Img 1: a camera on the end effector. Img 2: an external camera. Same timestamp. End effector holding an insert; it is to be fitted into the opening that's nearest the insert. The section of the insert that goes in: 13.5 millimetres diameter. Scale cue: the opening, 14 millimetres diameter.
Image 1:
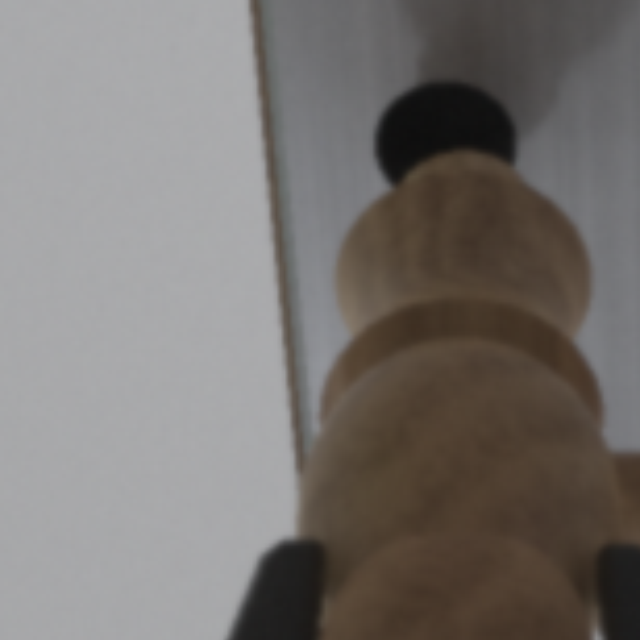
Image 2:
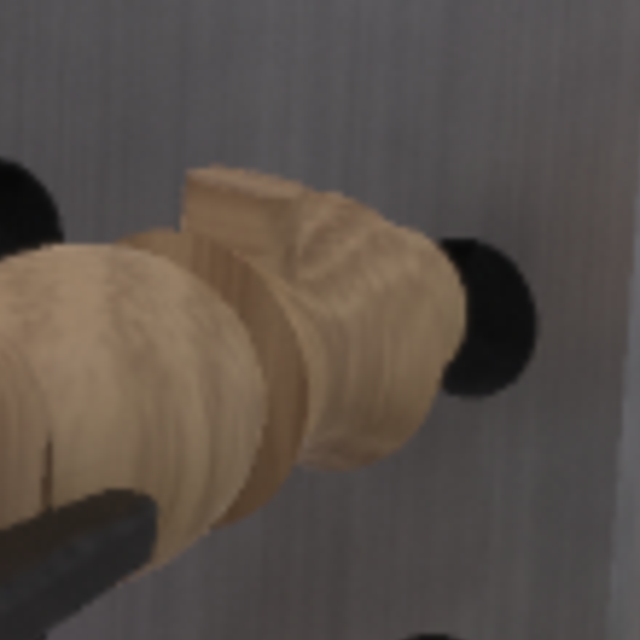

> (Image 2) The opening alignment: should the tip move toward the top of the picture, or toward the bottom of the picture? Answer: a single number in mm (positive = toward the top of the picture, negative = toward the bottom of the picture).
-3.0
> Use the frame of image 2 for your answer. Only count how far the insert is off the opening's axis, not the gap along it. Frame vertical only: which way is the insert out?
Toward the top
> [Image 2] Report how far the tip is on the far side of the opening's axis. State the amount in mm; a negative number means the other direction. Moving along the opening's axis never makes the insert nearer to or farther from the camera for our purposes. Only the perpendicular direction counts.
0.5
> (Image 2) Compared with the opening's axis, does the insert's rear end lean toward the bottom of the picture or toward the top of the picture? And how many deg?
0 deg
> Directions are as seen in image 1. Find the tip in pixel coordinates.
(464, 212)
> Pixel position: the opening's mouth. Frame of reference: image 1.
(445, 145)
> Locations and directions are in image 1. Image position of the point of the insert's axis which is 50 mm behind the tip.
(459, 552)
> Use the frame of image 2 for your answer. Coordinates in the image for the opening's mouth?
(465, 318)
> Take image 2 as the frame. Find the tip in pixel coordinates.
(397, 304)
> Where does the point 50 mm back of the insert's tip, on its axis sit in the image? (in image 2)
(43, 427)
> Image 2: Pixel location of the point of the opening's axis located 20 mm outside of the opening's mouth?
(345, 362)
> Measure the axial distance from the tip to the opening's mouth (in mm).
8.8 mm
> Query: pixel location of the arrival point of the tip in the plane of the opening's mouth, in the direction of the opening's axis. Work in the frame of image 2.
(448, 286)
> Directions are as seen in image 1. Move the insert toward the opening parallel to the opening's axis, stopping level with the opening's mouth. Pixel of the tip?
(465, 167)
